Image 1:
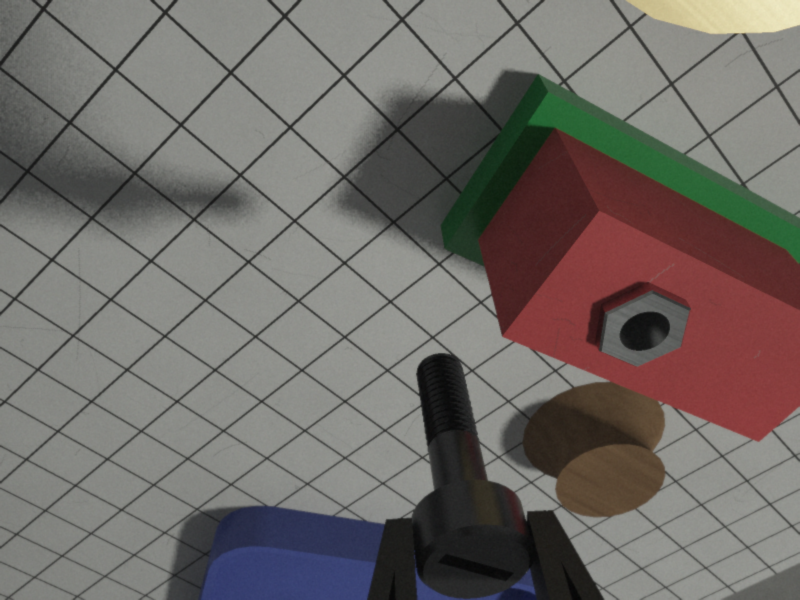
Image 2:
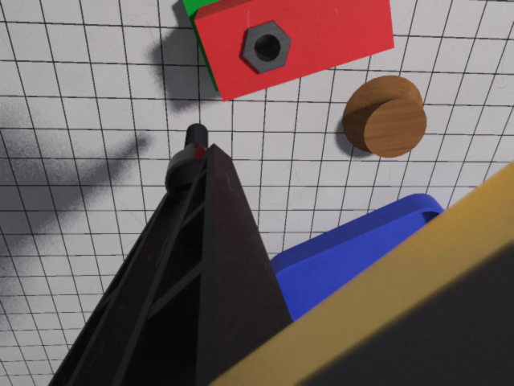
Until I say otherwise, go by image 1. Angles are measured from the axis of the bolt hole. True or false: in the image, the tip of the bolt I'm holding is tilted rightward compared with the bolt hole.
False
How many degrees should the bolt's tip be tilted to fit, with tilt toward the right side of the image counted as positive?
2°
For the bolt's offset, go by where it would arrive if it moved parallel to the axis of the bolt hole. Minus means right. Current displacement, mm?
35 mm
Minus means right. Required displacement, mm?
-35 mm
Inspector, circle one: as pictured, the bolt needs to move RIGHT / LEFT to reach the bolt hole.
Right
